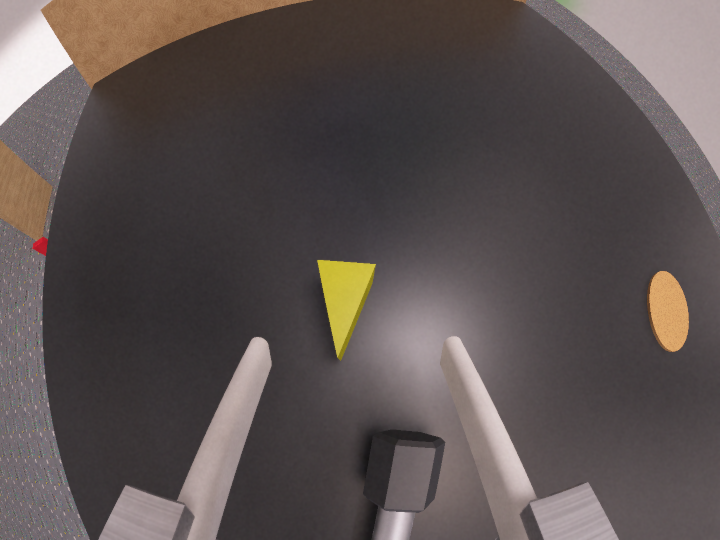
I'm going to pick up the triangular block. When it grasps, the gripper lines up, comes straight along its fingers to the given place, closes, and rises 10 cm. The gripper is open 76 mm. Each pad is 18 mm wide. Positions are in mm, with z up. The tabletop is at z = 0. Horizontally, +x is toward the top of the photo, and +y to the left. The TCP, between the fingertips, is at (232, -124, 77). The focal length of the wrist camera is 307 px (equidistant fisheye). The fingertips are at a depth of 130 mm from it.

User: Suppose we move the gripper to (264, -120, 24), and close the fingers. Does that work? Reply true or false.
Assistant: true

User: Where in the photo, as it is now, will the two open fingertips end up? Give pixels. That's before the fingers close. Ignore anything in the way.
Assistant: (289, 307) and (409, 307)

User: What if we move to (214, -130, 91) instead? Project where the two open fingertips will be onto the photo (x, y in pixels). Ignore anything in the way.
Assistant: (274, 394) and (465, 391)

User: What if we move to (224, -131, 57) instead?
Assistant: (294, 372) and (444, 370)

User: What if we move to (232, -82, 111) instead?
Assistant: (150, 336) and (345, 347)

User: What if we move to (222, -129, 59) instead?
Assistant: (290, 376) and (442, 374)
